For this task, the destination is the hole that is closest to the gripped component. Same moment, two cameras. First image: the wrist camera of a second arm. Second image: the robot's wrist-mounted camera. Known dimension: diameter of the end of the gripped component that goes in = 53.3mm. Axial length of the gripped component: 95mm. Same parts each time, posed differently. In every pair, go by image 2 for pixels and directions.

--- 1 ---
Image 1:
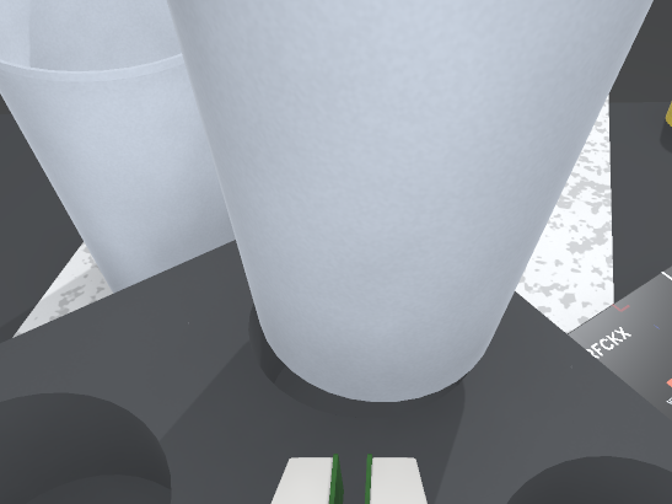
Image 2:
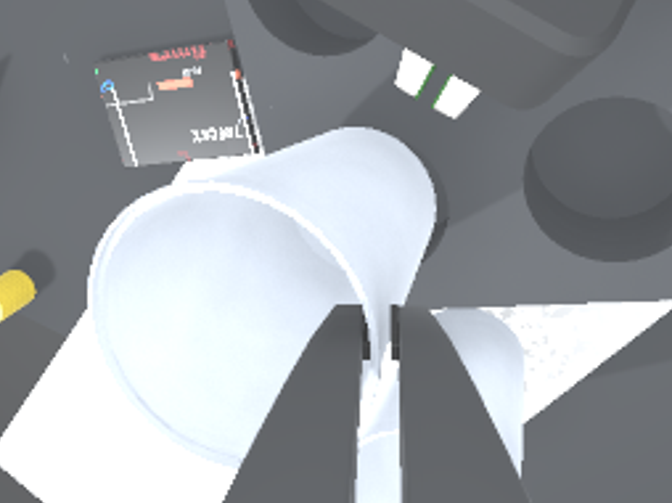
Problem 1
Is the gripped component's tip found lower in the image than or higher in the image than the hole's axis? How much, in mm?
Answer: 6.3 mm higher

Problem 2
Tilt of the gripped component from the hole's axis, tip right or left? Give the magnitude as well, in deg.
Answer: 0°

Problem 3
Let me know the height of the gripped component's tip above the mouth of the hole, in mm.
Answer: 13.6

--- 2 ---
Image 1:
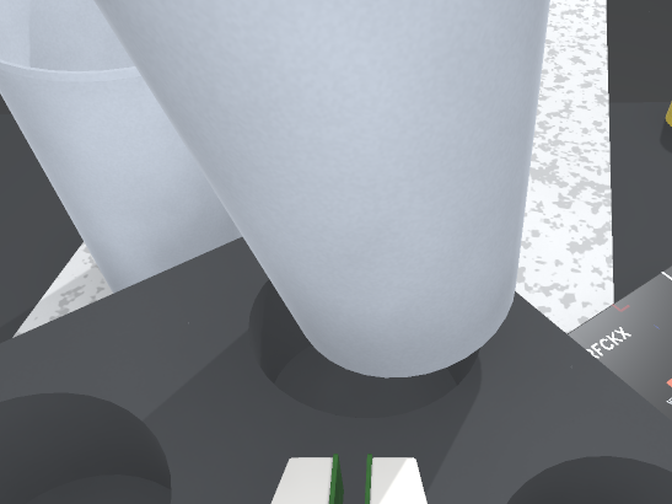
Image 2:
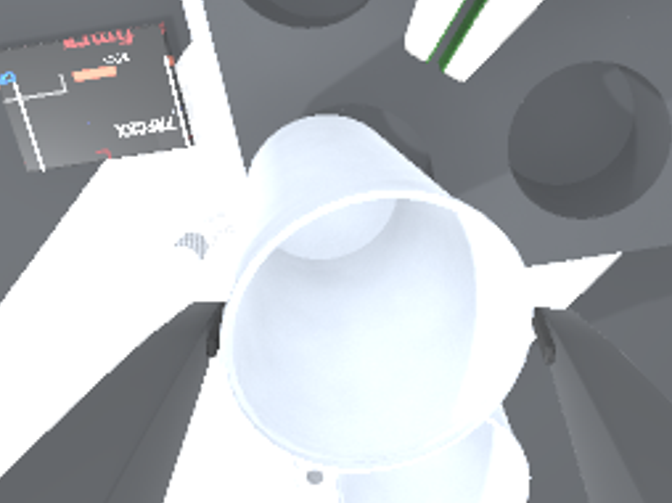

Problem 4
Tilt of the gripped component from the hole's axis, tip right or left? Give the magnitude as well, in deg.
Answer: 12° left

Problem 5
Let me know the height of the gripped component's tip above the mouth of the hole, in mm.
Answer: 9.4

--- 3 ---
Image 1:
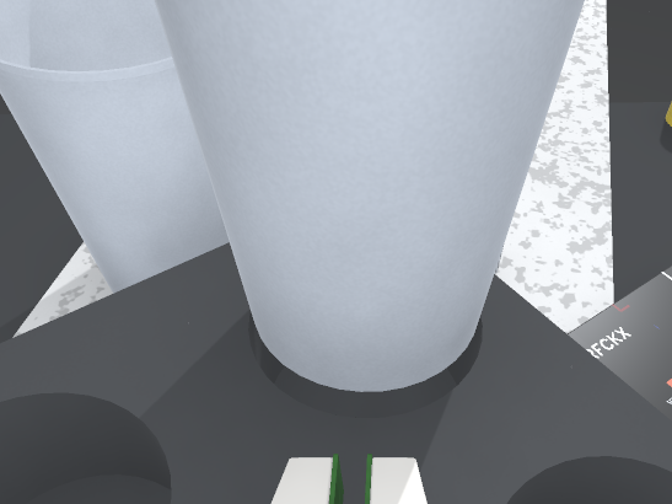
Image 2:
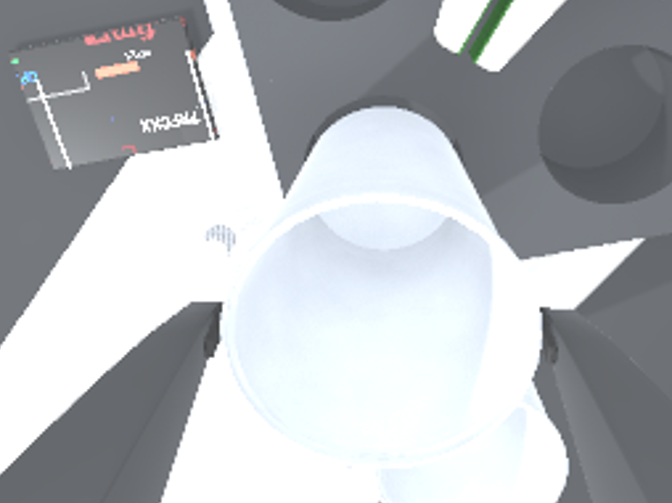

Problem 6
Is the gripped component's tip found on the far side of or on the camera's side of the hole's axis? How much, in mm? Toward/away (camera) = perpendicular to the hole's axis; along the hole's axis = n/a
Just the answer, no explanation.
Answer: 0.0 mm

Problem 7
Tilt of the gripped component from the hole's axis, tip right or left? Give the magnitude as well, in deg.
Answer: 0°

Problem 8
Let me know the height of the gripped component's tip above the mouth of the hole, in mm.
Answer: 7.2

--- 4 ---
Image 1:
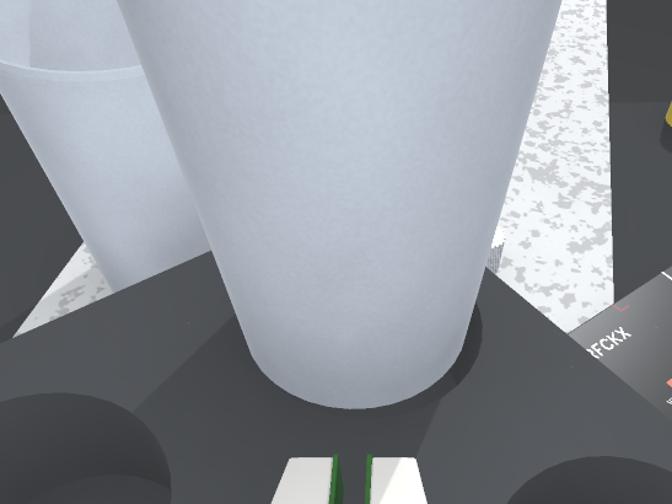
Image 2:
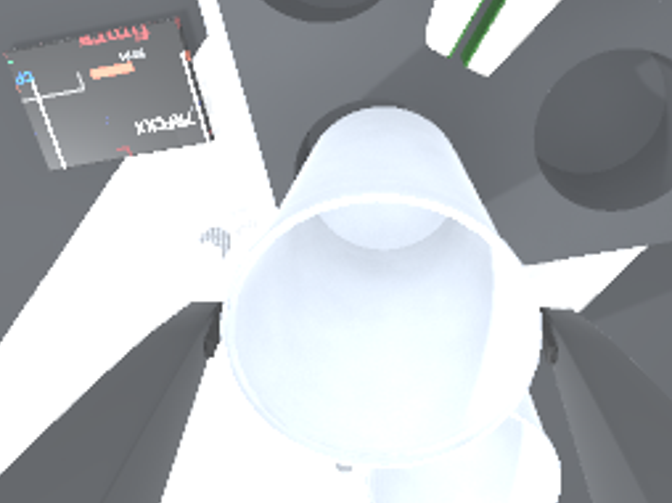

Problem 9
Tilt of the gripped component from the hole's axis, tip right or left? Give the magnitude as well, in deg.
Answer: 1° left

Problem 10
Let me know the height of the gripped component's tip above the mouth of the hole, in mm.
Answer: 2.6
